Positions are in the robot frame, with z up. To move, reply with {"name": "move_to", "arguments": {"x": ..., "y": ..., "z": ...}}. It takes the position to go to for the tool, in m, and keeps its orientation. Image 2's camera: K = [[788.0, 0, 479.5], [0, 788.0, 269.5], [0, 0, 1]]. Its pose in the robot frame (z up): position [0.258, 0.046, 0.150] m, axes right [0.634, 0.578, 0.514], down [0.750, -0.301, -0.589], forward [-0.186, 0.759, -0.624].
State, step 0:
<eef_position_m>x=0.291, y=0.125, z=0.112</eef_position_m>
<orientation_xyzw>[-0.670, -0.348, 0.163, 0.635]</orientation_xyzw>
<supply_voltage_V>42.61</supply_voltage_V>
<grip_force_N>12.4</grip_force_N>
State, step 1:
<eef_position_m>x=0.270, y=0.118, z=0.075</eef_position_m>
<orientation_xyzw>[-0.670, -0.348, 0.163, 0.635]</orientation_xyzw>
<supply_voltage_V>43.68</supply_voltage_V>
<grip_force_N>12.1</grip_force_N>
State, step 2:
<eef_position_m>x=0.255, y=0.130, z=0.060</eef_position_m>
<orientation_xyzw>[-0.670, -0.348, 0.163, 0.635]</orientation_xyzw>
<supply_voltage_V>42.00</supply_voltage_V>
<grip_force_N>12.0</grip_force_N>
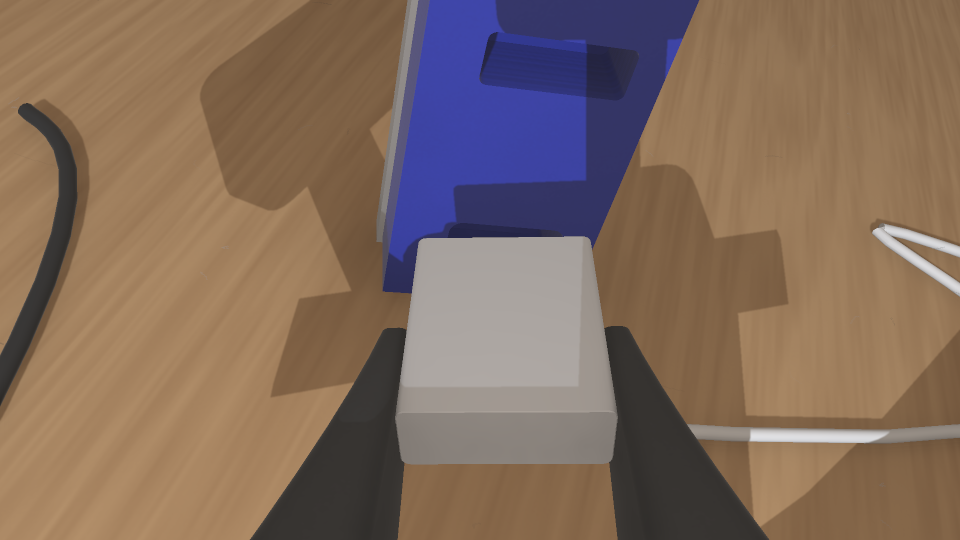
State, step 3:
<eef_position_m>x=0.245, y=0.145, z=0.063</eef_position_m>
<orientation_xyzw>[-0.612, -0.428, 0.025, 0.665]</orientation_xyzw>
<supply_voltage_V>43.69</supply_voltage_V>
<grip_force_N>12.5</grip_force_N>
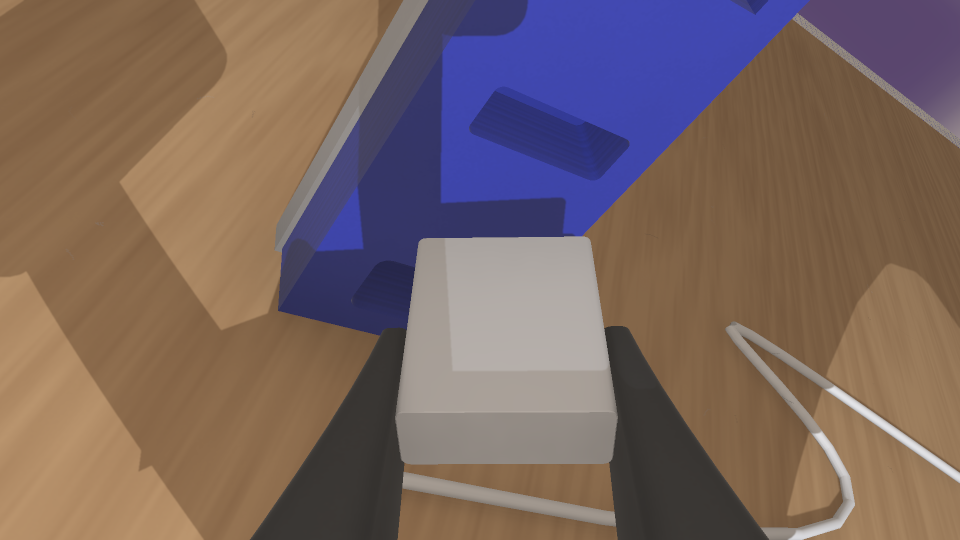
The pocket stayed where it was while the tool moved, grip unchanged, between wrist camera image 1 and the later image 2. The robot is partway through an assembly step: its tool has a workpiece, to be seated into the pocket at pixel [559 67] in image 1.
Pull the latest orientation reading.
[-0.612, -0.428, 0.025, 0.665]
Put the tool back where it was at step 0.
{"name": "move_to", "arguments": {"x": 0.291, "y": 0.125, "z": 0.112}}
